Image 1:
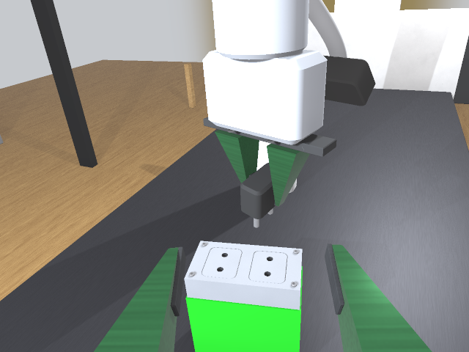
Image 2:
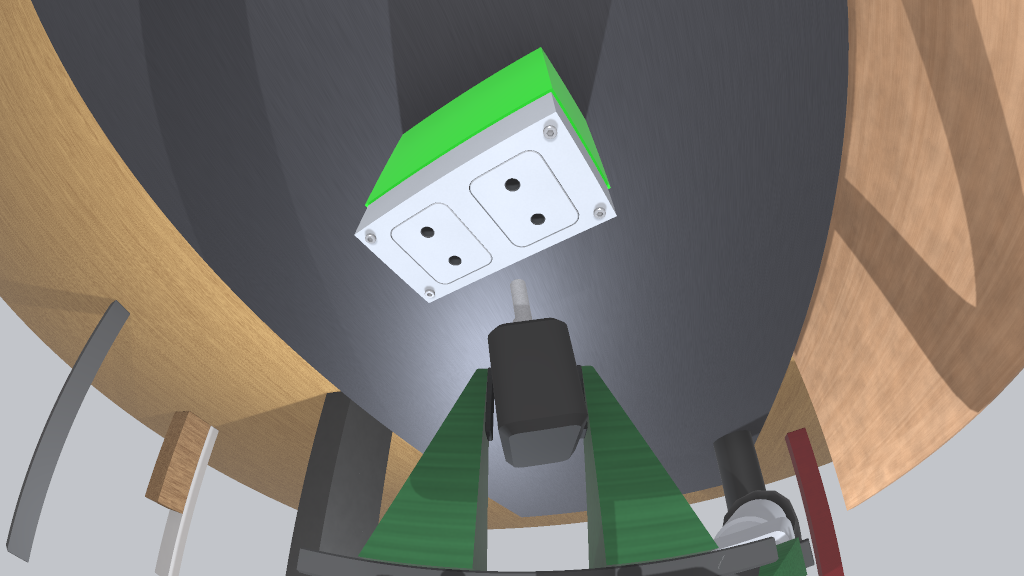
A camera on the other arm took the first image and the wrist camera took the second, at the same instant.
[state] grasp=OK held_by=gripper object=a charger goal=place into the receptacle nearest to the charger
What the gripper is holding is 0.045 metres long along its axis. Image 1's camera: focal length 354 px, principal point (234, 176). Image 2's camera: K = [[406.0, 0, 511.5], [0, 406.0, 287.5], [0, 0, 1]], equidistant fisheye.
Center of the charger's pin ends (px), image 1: (263, 219)
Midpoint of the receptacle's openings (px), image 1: (268, 266)
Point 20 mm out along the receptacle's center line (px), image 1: (268, 248)
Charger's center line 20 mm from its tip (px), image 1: (263, 201)
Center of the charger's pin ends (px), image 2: (518, 302)
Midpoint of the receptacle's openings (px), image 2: (525, 202)
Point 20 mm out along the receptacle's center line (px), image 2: (526, 234)
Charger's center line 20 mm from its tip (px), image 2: (528, 361)
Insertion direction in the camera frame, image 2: [0.01, -0.71, 0.70]
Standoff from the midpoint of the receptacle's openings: 50.5 mm
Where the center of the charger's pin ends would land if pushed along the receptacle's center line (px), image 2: (518, 206)
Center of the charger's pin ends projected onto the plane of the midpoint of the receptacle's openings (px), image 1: (264, 266)
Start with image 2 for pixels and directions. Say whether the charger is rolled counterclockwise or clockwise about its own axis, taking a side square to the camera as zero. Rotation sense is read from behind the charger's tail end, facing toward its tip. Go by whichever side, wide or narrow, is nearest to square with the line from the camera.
Clockwise
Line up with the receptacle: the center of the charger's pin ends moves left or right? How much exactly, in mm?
3.0 mm right
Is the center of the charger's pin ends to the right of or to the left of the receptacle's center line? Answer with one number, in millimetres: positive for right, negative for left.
-3.0
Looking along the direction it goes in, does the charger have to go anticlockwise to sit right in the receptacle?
Yes
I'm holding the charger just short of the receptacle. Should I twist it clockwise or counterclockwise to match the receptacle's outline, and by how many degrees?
Counterclockwise, 30 degrees.
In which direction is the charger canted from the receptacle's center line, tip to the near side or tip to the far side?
Near side
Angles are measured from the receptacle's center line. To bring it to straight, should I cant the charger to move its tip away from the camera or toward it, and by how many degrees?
Tip away from the camera, 7°
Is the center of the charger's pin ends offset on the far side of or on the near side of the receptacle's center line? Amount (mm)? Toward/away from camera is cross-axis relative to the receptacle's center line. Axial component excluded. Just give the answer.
2.0 mm to the far side
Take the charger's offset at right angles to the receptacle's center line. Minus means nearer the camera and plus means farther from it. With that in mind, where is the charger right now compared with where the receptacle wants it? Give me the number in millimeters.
+2.0 mm
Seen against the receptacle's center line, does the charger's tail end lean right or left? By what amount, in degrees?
8° right
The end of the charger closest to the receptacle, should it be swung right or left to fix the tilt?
It should be swung right.
